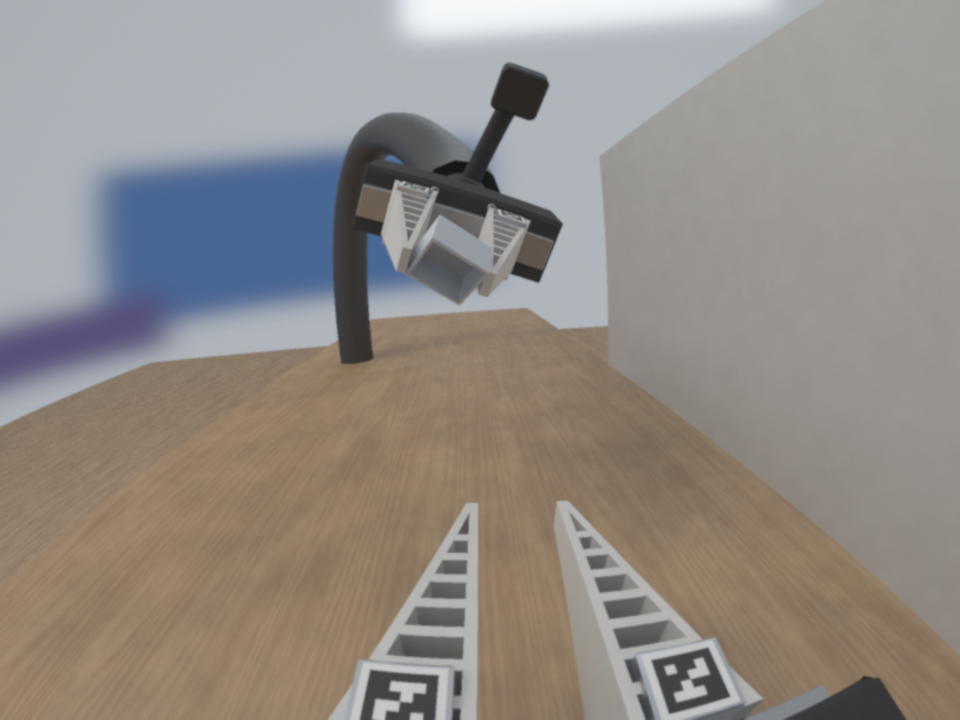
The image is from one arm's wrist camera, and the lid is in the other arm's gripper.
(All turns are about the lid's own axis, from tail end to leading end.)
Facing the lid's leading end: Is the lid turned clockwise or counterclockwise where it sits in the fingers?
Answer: Clockwise

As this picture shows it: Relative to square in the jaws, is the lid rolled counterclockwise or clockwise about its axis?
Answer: Clockwise

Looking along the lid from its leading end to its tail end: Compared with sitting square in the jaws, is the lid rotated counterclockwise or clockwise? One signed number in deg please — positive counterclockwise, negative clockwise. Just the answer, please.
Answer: -18
